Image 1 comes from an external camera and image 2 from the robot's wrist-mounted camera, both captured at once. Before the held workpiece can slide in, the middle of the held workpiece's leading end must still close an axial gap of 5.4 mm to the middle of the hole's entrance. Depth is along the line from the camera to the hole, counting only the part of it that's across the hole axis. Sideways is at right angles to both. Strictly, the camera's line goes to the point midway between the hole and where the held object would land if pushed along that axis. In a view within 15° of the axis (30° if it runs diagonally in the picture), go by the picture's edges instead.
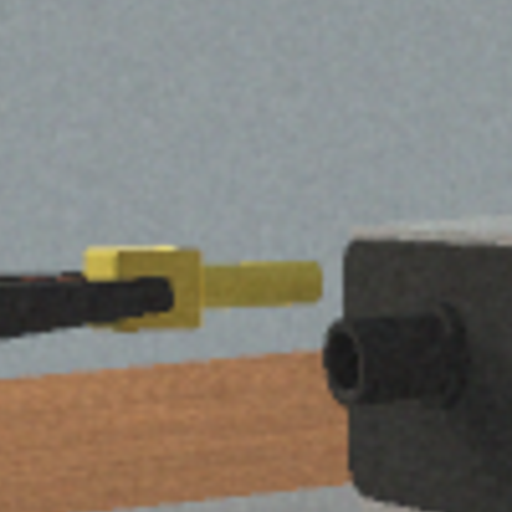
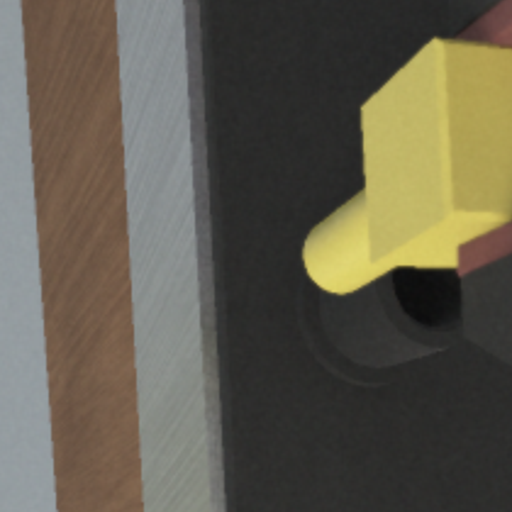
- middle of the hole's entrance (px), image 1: [343, 363]
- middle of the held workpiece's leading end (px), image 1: [313, 282]
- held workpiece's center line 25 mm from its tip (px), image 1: [175, 287]
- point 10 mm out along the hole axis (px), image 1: [288, 367]
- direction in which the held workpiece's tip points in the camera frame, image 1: [0.92, -0.07, 0.39]
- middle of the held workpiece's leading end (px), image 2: [338, 256]
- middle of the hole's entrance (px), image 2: [436, 280]
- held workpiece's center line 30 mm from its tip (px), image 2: [471, 166]
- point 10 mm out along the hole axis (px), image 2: [481, 260]
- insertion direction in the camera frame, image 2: [-0.38, -0.01, 0.92]
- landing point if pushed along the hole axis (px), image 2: [318, 267]
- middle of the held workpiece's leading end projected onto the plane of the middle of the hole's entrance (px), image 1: [342, 280]
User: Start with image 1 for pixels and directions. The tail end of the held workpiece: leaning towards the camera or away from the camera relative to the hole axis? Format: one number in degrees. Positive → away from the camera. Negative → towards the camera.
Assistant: -1
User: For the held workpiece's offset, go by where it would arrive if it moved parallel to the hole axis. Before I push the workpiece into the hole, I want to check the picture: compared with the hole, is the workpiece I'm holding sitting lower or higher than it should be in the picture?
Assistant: higher
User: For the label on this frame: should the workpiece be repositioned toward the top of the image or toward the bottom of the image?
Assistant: Bottom
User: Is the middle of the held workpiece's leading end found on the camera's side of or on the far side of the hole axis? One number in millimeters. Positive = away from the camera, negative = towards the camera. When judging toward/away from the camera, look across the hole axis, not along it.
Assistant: -2.1
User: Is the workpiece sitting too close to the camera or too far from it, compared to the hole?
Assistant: Too close
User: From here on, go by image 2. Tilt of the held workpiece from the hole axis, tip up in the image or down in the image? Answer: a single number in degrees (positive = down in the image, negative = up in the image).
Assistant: +2
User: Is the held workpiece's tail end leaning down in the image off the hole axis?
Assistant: no
